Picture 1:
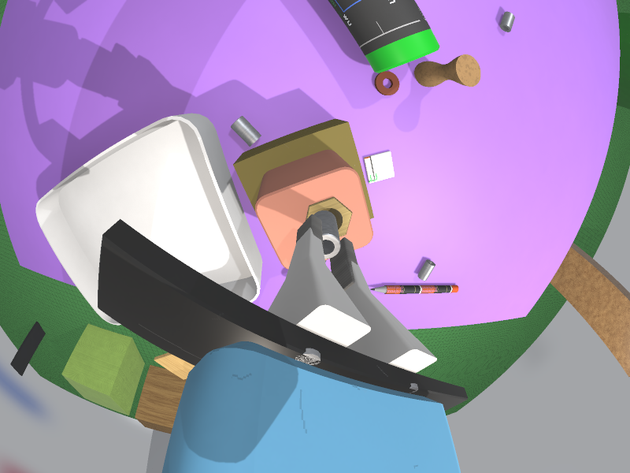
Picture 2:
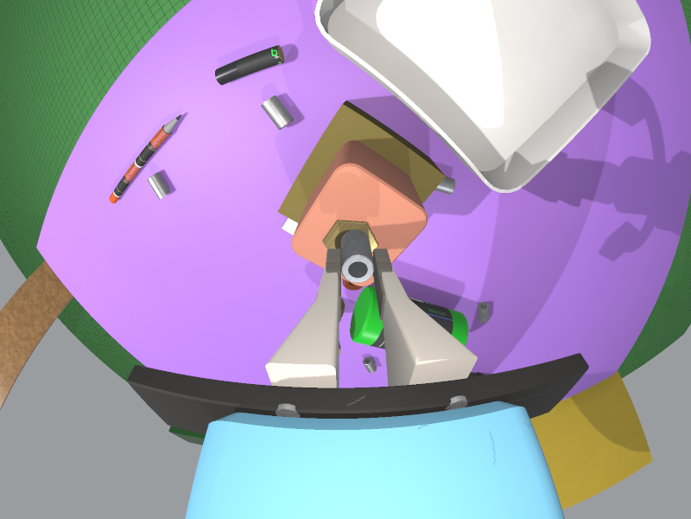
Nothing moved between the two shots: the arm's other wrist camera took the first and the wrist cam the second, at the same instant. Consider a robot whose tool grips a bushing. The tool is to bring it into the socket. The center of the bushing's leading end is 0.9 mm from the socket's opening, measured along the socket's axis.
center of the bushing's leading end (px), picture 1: (323, 222)
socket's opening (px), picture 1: (328, 221)
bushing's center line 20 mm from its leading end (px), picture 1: (325, 243)
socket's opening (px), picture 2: (350, 243)
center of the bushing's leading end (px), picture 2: (355, 242)
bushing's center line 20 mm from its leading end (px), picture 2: (357, 265)
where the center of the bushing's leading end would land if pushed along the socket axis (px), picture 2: (355, 241)
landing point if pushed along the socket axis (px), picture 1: (323, 221)

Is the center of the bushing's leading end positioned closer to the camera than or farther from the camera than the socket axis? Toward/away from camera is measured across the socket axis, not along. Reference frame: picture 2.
closer

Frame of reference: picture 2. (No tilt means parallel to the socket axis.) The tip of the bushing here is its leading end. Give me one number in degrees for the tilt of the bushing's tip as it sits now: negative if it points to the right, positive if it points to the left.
+4°

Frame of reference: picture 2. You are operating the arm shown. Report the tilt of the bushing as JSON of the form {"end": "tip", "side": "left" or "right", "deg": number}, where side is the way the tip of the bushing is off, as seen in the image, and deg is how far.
{"end": "tip", "side": "left", "deg": 4}

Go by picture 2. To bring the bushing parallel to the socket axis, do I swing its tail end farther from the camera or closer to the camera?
farther

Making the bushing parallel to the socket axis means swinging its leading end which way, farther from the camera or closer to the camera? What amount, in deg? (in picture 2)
closer, 5°
